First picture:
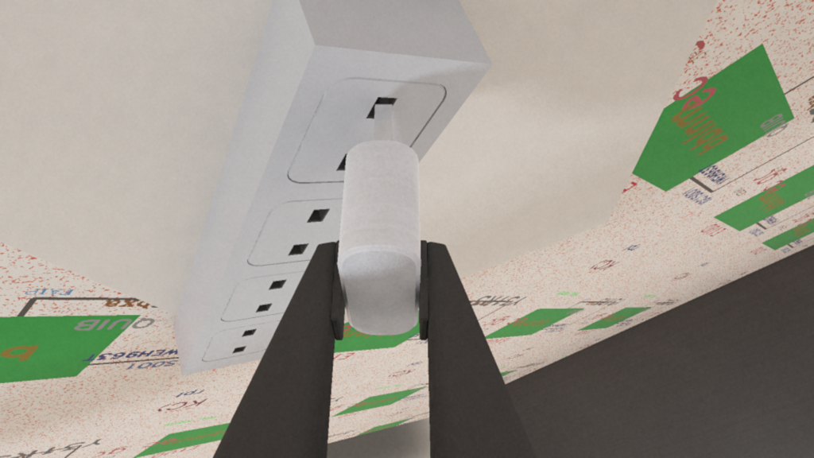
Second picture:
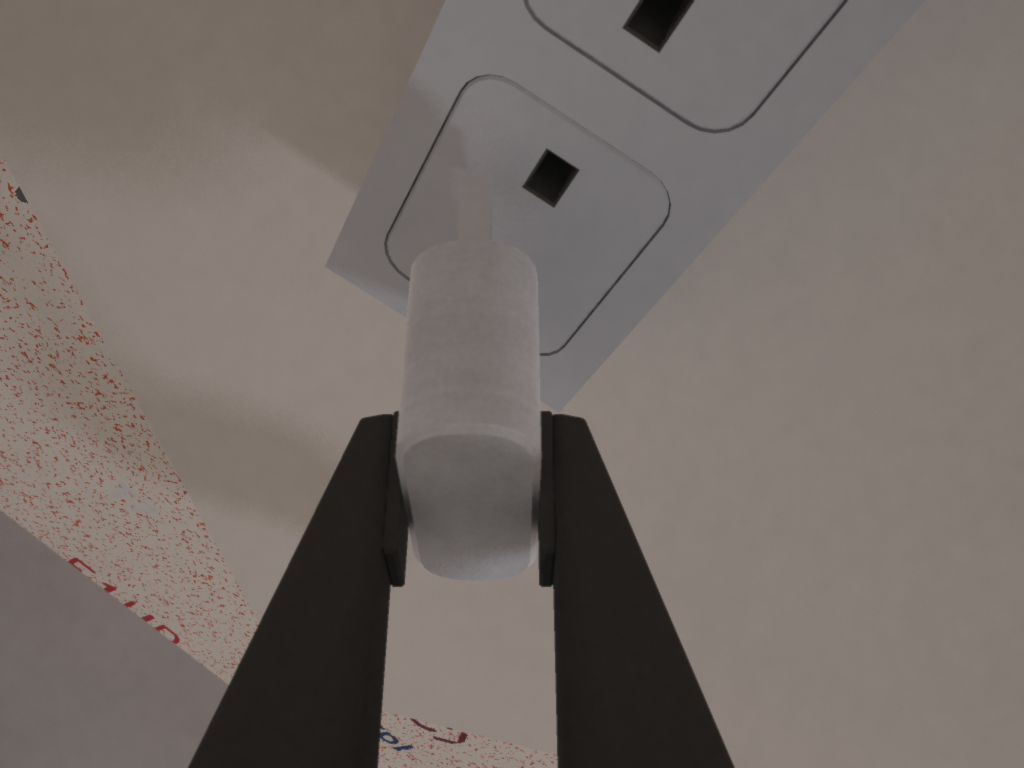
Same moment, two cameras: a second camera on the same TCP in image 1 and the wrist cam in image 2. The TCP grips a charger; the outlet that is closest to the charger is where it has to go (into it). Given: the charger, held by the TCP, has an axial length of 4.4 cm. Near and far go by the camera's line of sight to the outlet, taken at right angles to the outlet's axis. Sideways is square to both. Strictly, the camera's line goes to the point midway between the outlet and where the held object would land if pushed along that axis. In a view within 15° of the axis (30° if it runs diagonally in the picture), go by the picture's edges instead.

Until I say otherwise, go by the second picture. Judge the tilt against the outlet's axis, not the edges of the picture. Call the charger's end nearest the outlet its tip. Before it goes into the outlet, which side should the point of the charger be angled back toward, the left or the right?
It should be angled back toward the right.
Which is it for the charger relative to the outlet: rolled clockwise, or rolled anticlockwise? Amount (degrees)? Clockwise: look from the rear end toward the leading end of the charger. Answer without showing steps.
anticlockwise, 25 degrees
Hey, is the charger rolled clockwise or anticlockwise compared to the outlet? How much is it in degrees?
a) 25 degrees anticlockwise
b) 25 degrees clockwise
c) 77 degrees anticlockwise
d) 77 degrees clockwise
a
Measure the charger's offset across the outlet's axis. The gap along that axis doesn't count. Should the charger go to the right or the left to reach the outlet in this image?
The right
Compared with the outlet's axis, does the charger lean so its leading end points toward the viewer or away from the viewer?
toward
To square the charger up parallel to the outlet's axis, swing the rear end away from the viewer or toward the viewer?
toward
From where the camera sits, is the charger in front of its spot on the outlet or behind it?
behind
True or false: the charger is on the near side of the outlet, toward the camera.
False
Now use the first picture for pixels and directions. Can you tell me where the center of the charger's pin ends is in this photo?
[385, 145]
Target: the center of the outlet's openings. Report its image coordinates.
[364, 136]
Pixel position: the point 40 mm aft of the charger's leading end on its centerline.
[381, 282]
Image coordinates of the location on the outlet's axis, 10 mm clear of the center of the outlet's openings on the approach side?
[376, 168]
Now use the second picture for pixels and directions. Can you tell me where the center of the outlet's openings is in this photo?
[516, 230]
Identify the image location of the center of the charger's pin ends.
[479, 247]
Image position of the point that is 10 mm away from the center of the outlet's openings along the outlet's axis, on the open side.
[493, 269]
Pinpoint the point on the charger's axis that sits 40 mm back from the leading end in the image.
[472, 489]
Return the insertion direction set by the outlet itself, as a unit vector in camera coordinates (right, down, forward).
[0.33, -0.66, 0.68]
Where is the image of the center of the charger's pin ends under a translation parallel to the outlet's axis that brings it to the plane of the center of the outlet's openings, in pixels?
[490, 229]
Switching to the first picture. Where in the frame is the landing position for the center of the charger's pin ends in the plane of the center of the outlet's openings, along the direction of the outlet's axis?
[379, 130]
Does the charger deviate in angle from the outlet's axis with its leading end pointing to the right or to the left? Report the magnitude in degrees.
right, 17 degrees
